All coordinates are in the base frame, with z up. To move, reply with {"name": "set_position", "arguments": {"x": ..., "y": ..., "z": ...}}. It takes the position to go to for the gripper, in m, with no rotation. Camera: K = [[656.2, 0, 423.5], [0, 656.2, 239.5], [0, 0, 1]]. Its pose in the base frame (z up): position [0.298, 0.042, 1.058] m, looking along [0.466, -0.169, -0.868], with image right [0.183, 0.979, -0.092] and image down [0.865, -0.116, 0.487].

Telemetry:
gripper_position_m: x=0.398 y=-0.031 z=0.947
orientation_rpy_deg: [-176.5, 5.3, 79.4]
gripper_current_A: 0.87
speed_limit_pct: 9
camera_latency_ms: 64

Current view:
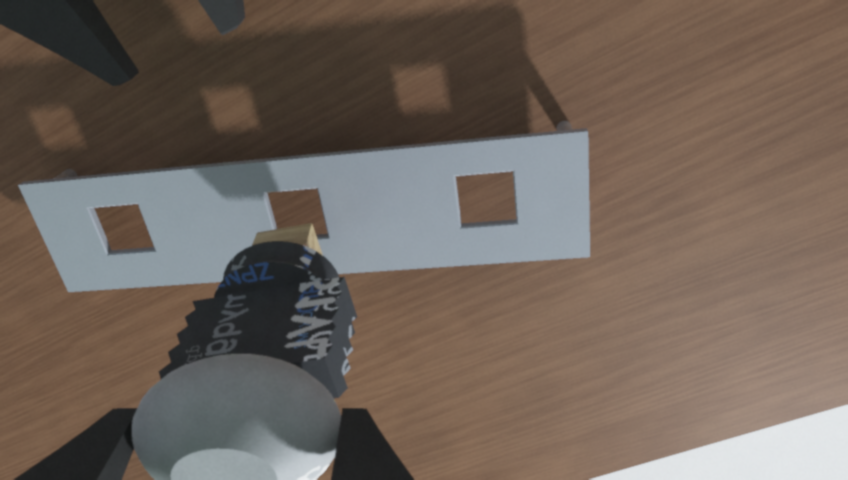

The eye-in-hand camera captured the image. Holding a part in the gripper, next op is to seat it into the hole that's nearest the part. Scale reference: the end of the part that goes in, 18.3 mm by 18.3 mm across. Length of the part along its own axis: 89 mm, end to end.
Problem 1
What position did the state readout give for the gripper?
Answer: x=0.398 y=-0.031 z=0.947
